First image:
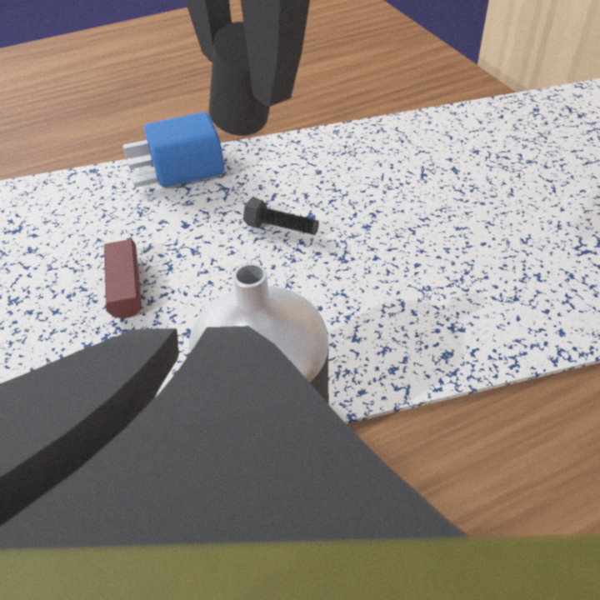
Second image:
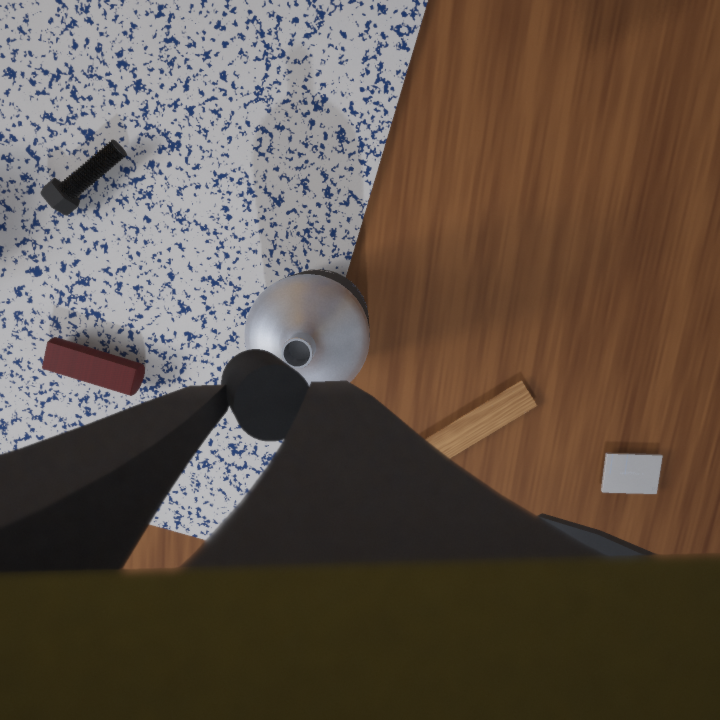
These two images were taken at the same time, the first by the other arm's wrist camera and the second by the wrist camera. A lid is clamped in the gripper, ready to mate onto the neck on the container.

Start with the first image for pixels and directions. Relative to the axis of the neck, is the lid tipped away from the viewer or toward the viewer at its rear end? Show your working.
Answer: If it were straight, the lid would be seen about 60° from end-on
It's seen about 42° from end-on
Its rear end leans 60 - 42 = 18° toward the viewer, so its leading end points away from the viewer
So: toward
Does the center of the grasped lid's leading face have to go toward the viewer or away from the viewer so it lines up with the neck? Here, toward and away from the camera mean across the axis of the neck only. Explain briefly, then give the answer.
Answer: The first image: leading end at (238, 112), neck at (249, 274)
The second image: leading end at (254, 381), neck at (296, 353)
Let g be the gap along the axis, d the offset away from the first image's camera, and s the offset to the right in the first image
s ≈ 2.8 mm
In the first image it looks 46.1 mm out along the axis: 0.72 g + 0.7 d - 0.01 s = 46.1
In the second image it looks -5.1 mm across the axis (right is positive): -0.98 d - 0.18 s = -5.1
Solving: g = 59.5 mm, d = 4.7 mm
So: toward
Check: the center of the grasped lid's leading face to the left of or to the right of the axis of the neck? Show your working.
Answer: Leading end at (238, 112), neck at (249, 274)
Gap along the axis ≈ 59.9 mm
Pushed straight on, it lands at (256, 264)
Its miss has a component of 8.0 px to the right
Scale that way ≈ 2.84 px/mm
Offset = 8.0 / 2.84 = 2.8 mm
So: right
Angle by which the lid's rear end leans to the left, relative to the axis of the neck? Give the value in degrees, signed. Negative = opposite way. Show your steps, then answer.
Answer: Leading end at (238, 112)
20 mm back along its center line: (246, 59)
If it were straight, that would be at (230, 44)
The difference has a component of 13.5 px to the right
At about 3.86 px/mm, that's 13.5 / 3.86 = 3.5 mm
Its rear end leans asin(3.5 / 20) = 10° that way, so its leading end points to the left
So: -10
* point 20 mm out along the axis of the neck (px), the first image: (244, 231)
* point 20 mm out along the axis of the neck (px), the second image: (289, 365)
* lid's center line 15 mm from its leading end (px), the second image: (265, 394)
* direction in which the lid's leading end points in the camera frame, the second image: [-0.35, -0.16, 0.92]
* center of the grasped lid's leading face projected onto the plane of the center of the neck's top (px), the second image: (287, 341)
